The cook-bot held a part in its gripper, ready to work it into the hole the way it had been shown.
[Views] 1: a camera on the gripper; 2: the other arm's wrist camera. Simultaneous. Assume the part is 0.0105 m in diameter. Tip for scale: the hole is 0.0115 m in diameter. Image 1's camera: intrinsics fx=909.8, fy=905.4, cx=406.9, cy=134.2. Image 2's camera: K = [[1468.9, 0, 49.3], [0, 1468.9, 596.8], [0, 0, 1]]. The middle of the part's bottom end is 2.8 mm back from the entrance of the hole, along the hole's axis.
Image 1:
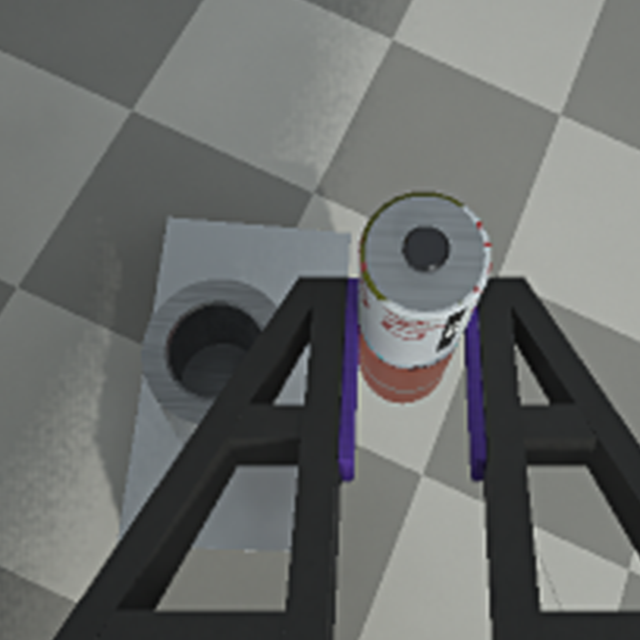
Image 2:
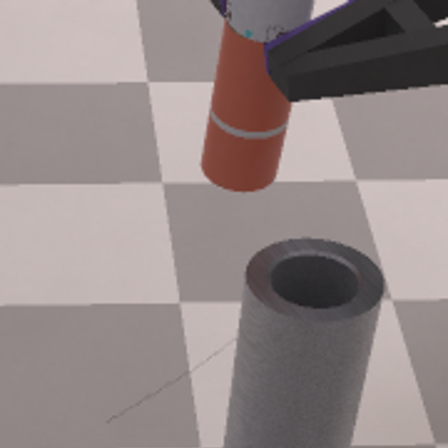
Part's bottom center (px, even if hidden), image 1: (402, 359)
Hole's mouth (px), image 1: (217, 349)
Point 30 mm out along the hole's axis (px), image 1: (208, 284)
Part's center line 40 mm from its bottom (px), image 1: (422, 266)
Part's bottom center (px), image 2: (238, 169)
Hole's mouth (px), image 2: (314, 278)
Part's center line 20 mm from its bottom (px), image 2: (263, 39)
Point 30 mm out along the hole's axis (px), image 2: (352, 60)
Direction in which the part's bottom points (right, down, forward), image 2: [-0.05, 0.58, 0.81]
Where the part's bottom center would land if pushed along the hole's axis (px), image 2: (236, 186)
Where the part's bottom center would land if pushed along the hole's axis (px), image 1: (399, 364)
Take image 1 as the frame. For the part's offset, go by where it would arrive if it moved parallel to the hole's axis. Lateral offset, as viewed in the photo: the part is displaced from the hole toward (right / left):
Right
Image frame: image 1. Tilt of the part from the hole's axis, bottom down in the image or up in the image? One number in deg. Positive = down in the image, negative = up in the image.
0
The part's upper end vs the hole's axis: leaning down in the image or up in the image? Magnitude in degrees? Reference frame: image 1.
0°
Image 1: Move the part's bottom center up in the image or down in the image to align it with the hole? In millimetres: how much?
Up, 1.1 mm
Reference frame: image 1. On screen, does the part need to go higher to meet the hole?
Yes
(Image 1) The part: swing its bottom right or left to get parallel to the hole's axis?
Left
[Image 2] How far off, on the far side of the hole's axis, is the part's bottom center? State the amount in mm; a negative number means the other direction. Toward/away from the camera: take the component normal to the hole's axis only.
19.0
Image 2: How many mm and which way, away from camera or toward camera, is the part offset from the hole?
19.0 mm away from the camera.
